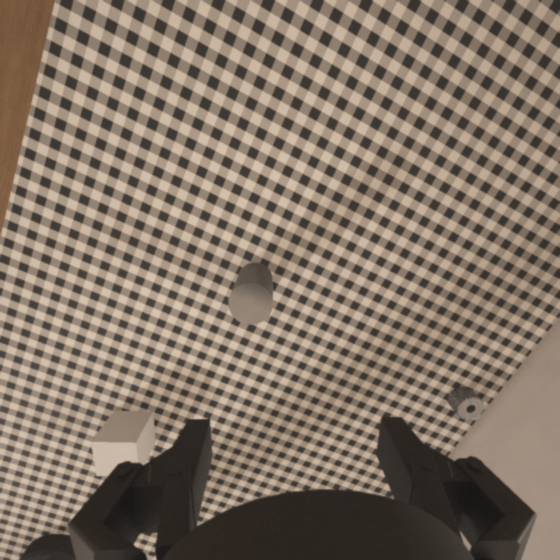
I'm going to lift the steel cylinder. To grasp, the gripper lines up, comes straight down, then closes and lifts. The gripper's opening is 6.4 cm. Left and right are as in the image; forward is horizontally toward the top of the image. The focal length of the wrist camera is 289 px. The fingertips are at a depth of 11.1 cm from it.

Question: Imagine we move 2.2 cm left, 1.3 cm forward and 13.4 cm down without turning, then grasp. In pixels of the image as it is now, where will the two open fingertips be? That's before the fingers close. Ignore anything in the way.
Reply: (215, 292) and (294, 292)

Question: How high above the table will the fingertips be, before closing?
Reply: 3.5 cm

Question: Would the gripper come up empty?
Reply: No
